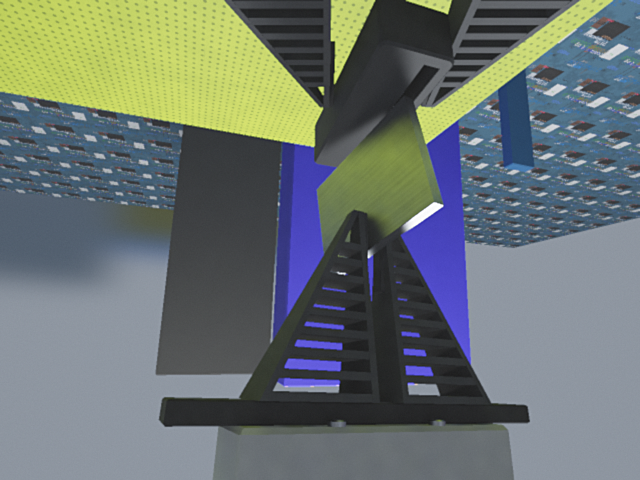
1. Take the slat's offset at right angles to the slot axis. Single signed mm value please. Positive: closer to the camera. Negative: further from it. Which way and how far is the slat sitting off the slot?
-8
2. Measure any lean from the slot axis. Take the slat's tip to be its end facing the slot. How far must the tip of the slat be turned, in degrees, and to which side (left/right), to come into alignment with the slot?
7 degrees, right
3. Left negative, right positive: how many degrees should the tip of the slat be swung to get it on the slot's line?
7°
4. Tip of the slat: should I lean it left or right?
Right.
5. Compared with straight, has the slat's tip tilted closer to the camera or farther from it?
Farther from the camera.
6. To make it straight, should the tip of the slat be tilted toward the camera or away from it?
The tip should be tilted 8° toward the camera.
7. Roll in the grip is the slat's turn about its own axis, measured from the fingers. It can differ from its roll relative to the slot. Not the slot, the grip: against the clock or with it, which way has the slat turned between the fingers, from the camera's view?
with
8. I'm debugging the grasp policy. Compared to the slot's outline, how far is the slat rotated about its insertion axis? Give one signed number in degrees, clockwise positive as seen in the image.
15°
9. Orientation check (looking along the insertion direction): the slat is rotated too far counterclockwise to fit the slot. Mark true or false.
False
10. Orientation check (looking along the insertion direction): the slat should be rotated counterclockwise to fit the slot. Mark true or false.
True
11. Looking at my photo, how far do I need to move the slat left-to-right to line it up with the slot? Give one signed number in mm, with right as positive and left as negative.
+12 mm
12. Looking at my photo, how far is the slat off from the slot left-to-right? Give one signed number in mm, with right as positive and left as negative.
-12 mm
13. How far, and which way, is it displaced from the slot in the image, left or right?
12 mm left
